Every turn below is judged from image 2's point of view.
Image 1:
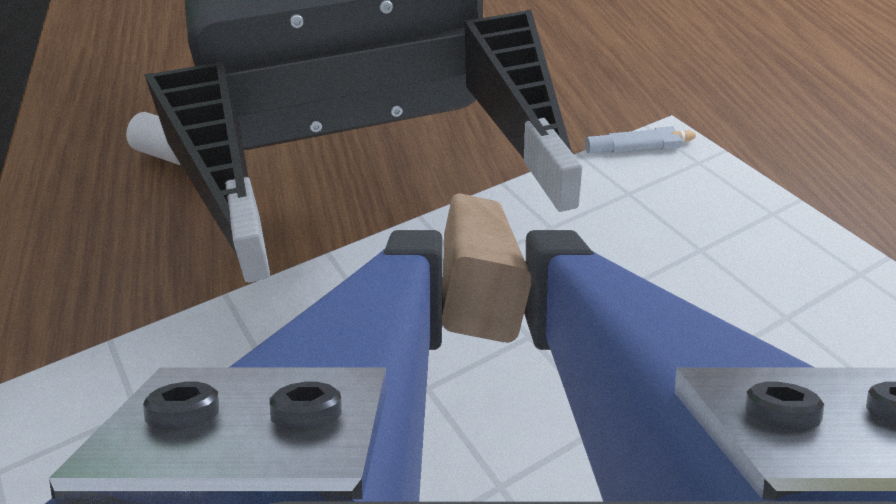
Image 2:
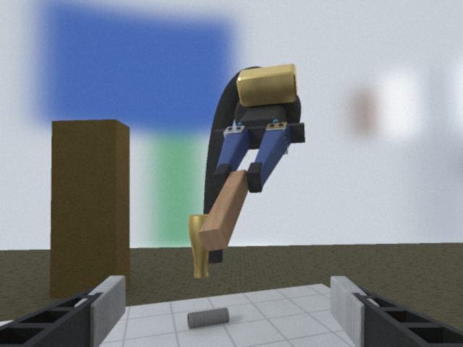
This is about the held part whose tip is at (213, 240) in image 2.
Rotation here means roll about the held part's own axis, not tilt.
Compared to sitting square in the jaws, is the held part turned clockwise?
No
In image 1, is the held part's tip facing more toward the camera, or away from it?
Away
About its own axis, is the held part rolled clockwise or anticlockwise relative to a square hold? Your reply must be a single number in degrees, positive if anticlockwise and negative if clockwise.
+11.7
